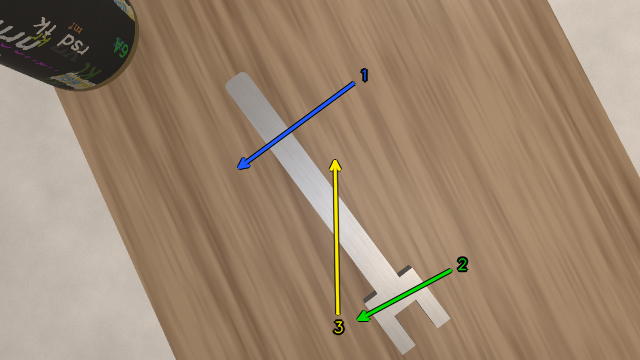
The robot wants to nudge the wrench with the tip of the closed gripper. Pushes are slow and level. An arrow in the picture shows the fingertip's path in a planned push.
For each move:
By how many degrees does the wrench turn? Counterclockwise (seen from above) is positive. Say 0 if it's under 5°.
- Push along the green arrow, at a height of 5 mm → -24
